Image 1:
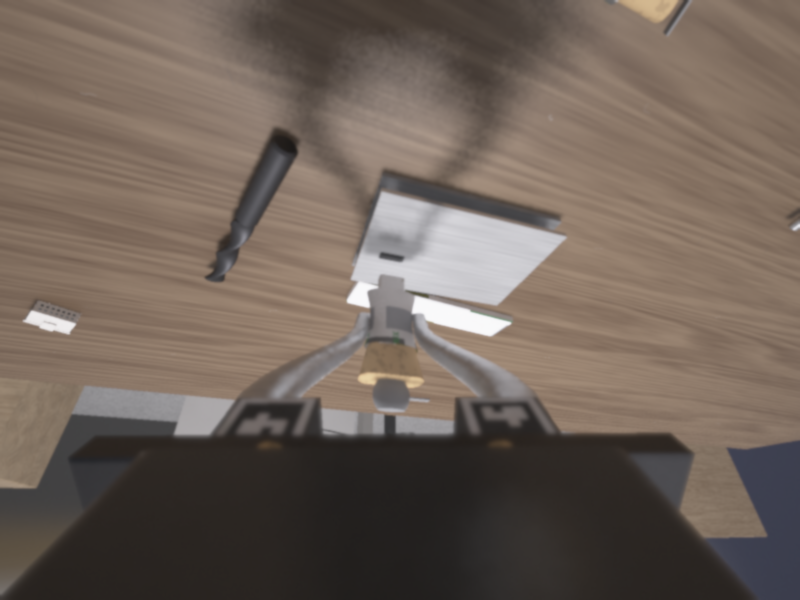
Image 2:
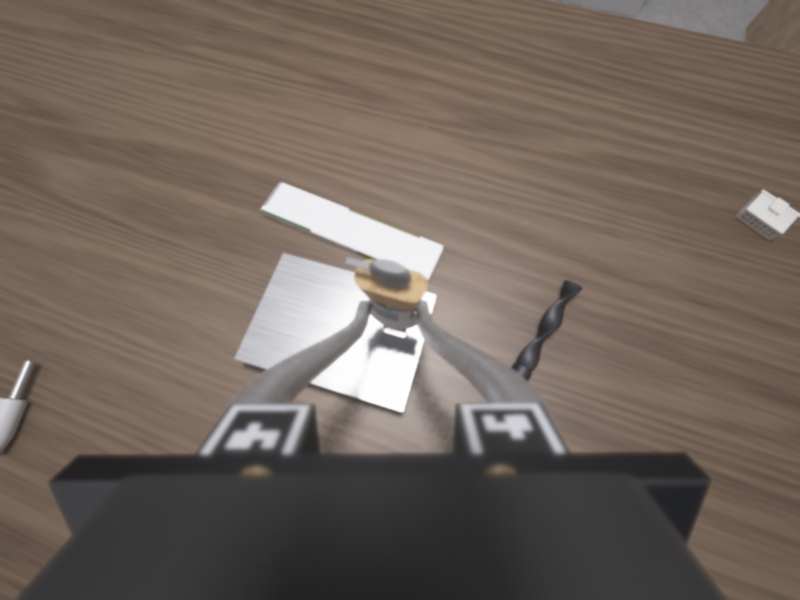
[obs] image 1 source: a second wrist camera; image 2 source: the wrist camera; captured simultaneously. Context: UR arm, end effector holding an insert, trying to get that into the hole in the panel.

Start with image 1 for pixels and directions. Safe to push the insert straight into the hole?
Yes. It's lined up and straight, so push it straight in.

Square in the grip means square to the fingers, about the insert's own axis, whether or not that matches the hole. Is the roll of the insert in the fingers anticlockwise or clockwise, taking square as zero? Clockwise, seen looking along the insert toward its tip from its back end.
Clockwise

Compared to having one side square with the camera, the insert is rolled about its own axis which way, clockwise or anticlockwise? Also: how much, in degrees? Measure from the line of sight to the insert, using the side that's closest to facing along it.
16.6° clockwise

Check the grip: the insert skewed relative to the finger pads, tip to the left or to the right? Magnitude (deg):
0.3° left
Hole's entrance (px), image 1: [391, 257]
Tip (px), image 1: [391, 278]
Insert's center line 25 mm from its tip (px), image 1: [391, 329]
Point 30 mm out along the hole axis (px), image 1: [391, 315]
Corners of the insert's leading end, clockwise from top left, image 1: [380, 273], [404, 277], [401, 283], [378, 279]
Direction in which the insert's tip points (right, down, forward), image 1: [-0.01, -0.84, 0.54]
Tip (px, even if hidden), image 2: [394, 322]
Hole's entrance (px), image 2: [394, 329]
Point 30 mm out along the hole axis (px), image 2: [393, 308]
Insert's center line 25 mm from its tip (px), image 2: [392, 302]
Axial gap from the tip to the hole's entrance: 12 mm
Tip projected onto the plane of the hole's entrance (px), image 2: [395, 329]
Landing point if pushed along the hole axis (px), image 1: [391, 257]
